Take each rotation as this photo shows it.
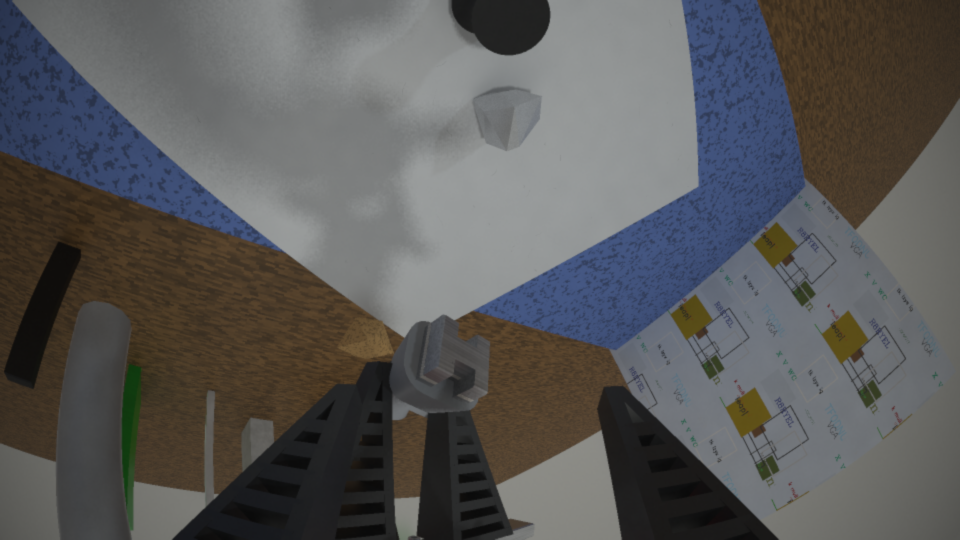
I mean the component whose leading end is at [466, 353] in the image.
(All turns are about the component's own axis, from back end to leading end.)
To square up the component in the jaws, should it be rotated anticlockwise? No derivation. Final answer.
yes
